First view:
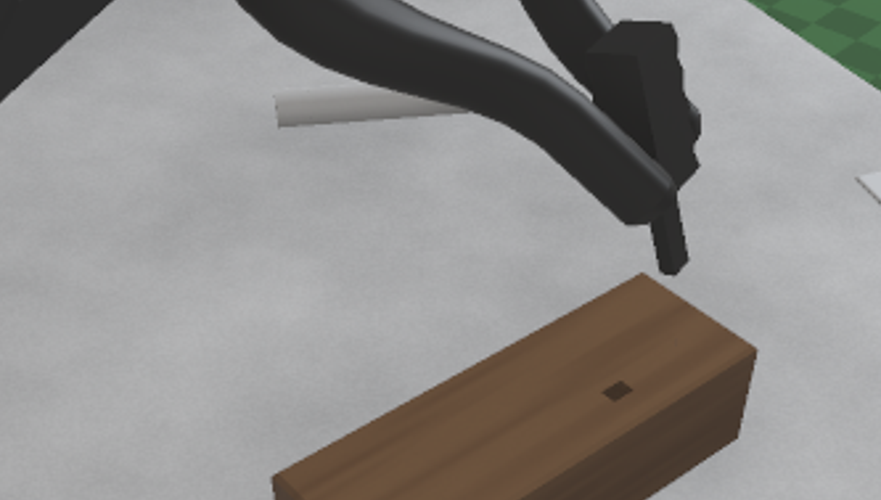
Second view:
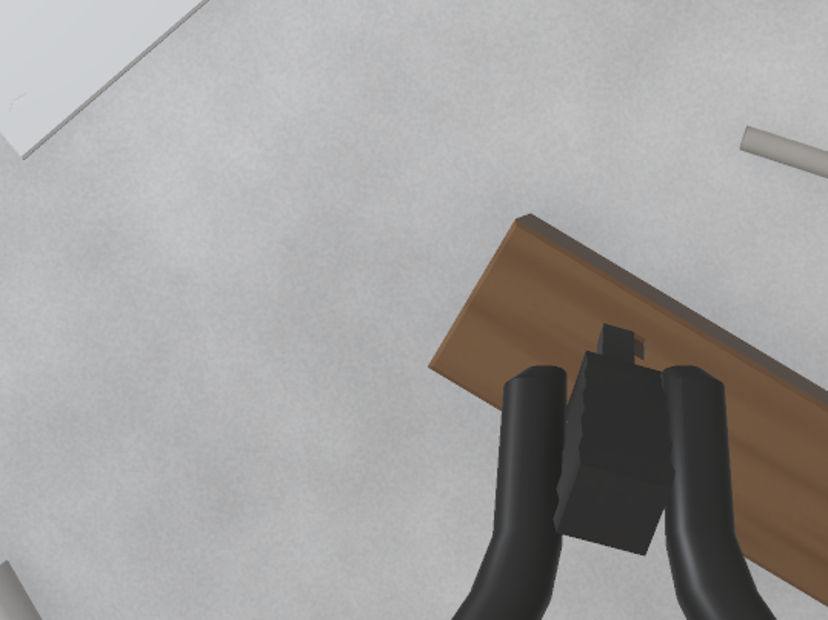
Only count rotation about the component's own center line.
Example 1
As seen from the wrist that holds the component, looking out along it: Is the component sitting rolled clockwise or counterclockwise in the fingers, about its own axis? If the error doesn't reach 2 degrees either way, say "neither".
clockwise
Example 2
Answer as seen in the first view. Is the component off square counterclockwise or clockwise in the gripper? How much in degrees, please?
clockwise, 17.3 degrees
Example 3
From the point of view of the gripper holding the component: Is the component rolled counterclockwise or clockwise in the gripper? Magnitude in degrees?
clockwise, 17.3 degrees
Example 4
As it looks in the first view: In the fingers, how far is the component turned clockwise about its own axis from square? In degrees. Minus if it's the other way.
17.3
